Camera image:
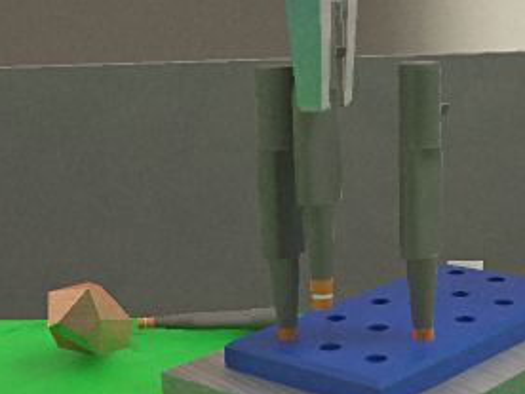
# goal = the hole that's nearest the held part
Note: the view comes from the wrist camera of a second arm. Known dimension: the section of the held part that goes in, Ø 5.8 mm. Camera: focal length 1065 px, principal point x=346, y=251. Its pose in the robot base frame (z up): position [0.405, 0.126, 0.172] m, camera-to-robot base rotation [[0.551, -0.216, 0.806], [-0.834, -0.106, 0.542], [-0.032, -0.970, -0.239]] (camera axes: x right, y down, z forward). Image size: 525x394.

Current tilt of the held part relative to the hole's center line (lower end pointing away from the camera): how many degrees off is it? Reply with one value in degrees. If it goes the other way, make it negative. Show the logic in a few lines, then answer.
If it were straight, the held part would be seen about 73° from end-on
It's seen about 76° from end-on
Its rear end leans 76 - 73 = 3° away from the camera, so its lower end points towards the camera
Final answer: -3
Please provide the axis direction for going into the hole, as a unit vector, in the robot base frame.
[0.00, 0.00, -1.00]
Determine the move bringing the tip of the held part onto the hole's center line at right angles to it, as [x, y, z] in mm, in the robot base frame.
[0.6, -1.7, 0.0]
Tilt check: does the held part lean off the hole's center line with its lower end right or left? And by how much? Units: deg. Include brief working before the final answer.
Lower end at x=322, y=307
50 mm back along its center line: x=316, y=123
If it were straight, that would be at x=315, y=124
The difference has a component of 1.2 px right
At about 3.81 px/mm, that's 1.2 / 3.81 = 0.3 mm
Its rear end leans asin(0.3 / 50) = 0° that way
Final answer: 0 degrees
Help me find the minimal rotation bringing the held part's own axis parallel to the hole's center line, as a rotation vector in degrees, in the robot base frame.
[1, -2, 0]
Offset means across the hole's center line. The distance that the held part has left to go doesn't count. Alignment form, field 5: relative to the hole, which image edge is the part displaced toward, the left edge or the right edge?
Left edge
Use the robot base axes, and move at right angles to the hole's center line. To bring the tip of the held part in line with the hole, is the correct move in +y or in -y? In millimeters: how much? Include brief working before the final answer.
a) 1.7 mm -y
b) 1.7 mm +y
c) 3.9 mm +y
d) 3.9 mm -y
Move right ≈ 1.7 mm, along [0.58, -0.82, 0.00]
Move away from the camera ≈ -0.5 mm, along [0.82, 0.58, 0.00]
y: 1.7 × -0.82 + -0.5 × 0.58 = -1.7 mm
Final answer: a
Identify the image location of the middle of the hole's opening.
x=330, y=347
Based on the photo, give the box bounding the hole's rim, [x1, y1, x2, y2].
[319, 343, 341, 350]
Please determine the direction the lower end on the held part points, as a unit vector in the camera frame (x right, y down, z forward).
[0.03, 0.98, 0.19]
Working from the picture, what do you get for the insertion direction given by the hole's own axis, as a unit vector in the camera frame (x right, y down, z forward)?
[0.03, 0.97, 0.24]
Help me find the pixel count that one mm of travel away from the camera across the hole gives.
1.2
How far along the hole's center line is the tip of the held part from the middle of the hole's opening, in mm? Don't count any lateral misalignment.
11.2 mm
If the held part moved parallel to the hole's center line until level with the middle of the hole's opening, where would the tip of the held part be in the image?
x=324, y=346
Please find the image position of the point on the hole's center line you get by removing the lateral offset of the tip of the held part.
x=328, y=308
